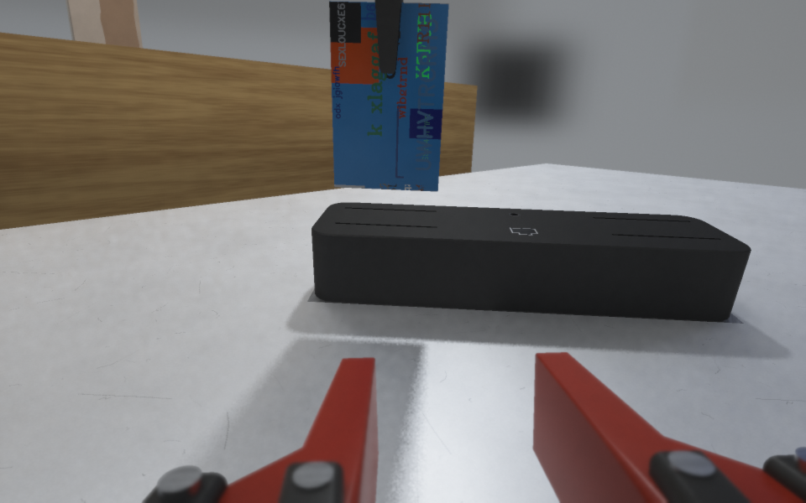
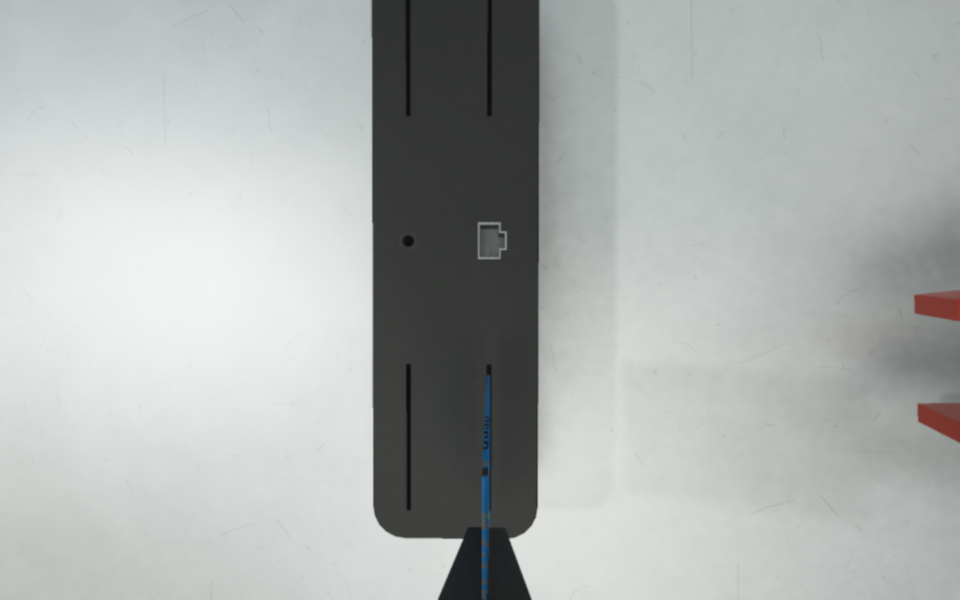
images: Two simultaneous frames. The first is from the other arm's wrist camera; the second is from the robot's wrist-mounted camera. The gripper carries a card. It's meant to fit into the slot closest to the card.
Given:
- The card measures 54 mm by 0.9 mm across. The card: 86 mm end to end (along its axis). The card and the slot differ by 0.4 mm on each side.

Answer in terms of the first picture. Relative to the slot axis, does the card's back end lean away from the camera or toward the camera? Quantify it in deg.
0°
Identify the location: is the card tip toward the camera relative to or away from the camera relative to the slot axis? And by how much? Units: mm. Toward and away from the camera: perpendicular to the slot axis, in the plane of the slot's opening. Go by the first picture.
0.0 mm
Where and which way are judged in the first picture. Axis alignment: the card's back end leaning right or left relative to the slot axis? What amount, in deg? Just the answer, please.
0°
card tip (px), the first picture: (385, 189)
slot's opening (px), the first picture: (385, 225)
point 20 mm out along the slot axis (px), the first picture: (385, 188)
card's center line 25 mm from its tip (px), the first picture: (386, 140)
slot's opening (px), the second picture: (488, 437)
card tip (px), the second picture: (488, 455)
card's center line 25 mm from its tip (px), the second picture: (487, 485)
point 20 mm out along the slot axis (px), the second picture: (488, 456)
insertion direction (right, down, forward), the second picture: [0.02, -0.02, 1.00]
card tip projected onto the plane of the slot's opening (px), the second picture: (488, 437)
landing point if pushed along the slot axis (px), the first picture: (385, 225)
